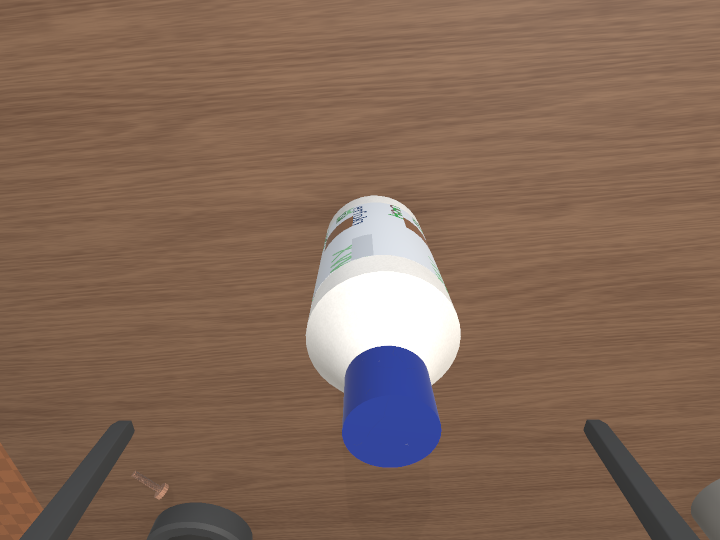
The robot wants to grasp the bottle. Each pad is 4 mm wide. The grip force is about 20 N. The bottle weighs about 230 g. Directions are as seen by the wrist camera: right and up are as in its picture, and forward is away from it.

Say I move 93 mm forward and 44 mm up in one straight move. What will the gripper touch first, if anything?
Nothing

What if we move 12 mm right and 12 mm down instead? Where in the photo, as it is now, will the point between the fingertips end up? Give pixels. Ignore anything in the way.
(411, 478)

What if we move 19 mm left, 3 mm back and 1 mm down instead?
(275, 435)
